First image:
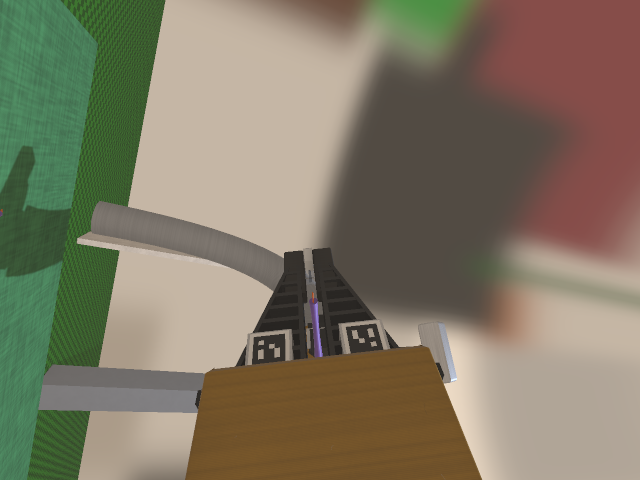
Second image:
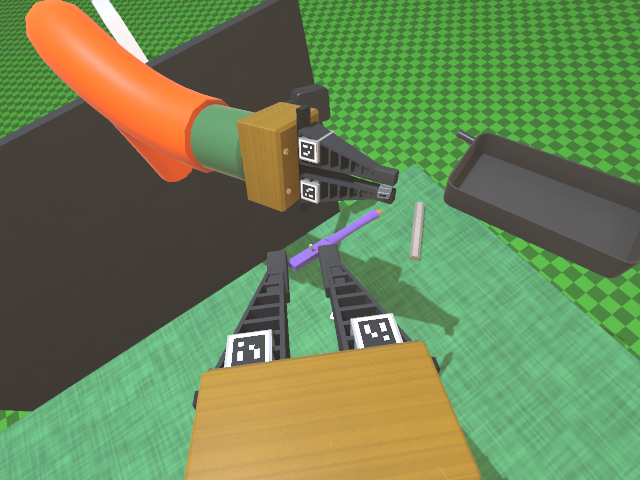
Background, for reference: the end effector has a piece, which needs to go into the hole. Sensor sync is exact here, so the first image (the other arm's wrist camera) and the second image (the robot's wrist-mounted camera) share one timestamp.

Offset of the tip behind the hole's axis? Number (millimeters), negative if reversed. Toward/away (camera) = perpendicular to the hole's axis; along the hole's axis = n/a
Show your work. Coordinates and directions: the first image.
The first image: tip at (312, 293), hole at (310, 278)
The second image: tip at (380, 210), hole at (382, 195)
Let g be the gap along the axis, d the offset away from the first image's camera, and s the offset to the right in the first image
s ≈ 0.3 mm
In the first image it looks 9.4 mm out along the axis: 0.54 g - 0.84 d = 9.4
In the second image it looks 1.6 mm across the axis (right is positive): 0.98 d - 0.19 s = 1.6
Solving: g = 20.0 mm, d = 1.7 mm
=> 1.7

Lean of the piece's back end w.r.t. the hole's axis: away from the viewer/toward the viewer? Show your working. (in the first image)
Tip at (312, 293)
30 mm back along its center line: (316, 333)
If it were straight, that would be at (315, 316)
The difference has a component of 19.2 px toward the viewer
At about 1.4 px/mm, that's 19.2 / 1.4 = 13.7 mm
Its back end leans asin(13.7 / 30) = 27° that way, so its tip points away from the viewer
=> Toward
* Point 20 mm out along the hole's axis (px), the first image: (312, 296)
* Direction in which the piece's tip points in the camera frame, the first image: [-0.07, -0.91, -0.40]
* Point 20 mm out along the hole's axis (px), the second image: (377, 210)
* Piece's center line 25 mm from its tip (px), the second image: (354, 226)
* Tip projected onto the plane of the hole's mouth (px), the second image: (385, 195)
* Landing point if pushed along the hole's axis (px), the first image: (310, 276)

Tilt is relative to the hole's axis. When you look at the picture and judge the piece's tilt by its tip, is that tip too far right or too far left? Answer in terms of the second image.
The tip is too far right.

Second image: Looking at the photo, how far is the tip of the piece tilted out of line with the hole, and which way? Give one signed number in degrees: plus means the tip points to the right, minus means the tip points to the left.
27°

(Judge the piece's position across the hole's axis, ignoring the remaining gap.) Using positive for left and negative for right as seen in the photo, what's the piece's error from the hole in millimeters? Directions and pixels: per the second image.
-1.6 mm

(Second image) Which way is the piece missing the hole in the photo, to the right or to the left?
It's missing it to the right.
